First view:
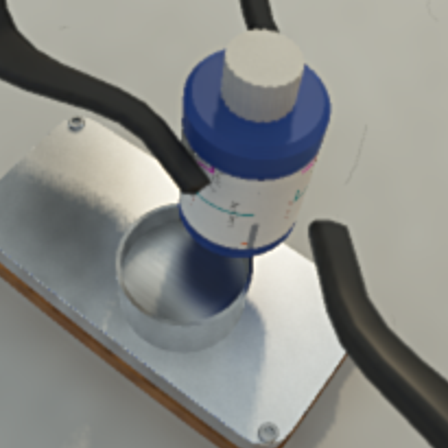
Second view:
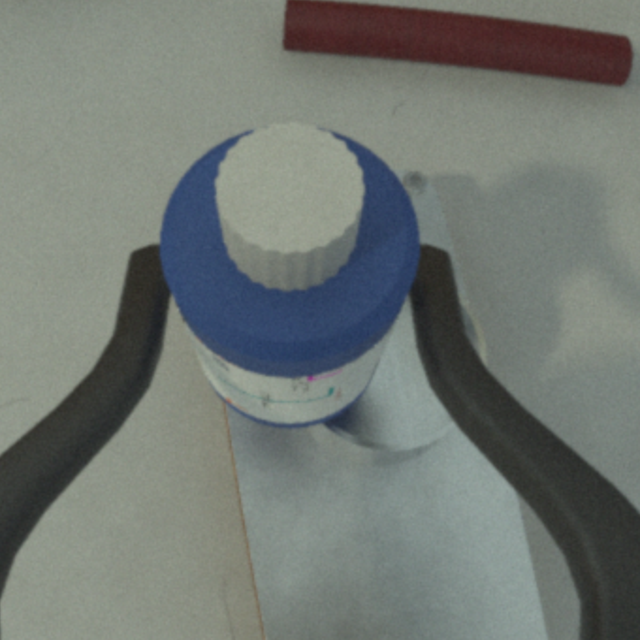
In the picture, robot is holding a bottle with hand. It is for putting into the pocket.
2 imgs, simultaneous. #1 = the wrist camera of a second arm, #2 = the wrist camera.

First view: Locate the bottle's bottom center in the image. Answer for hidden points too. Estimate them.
(237, 208)

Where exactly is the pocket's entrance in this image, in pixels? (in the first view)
(185, 261)

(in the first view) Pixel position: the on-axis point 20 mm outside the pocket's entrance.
(187, 228)

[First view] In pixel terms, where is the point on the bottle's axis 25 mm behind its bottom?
(246, 159)

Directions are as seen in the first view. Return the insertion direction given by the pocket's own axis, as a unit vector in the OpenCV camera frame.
[0.02, 0.50, 0.87]

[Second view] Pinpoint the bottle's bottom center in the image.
(289, 341)

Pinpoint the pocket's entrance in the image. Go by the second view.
(390, 352)

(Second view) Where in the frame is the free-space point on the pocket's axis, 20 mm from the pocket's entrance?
(403, 322)

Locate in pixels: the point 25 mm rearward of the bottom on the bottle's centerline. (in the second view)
(289, 297)

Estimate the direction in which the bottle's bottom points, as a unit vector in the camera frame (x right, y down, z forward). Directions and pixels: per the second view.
[0.00, 0.41, 0.91]

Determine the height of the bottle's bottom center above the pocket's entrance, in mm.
8

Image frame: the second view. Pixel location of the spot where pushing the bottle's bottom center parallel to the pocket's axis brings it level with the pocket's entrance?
(289, 352)

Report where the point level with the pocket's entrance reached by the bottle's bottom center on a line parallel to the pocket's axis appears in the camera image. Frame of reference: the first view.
(234, 221)
